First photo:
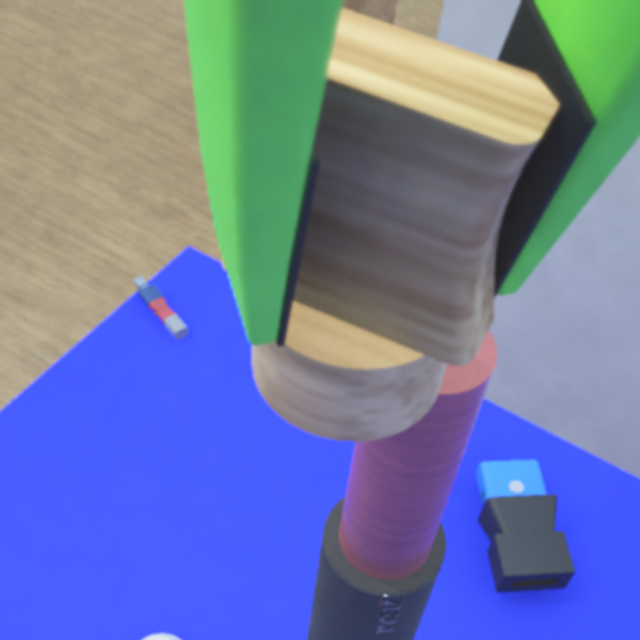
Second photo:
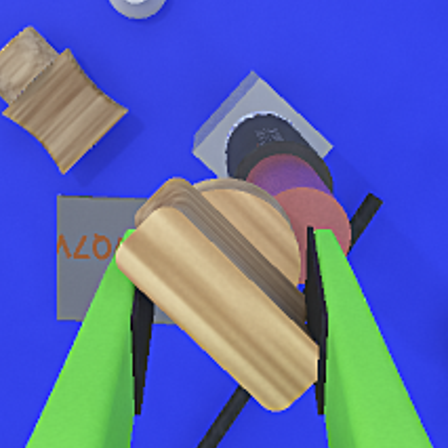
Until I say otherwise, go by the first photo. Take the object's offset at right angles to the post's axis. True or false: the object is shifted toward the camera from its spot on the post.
True
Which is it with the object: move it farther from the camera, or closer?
Move it farther from the camera, 9 mm.
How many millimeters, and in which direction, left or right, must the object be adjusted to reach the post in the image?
12 mm, right
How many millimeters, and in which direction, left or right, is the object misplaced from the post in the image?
12 mm, left
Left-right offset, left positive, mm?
12 mm
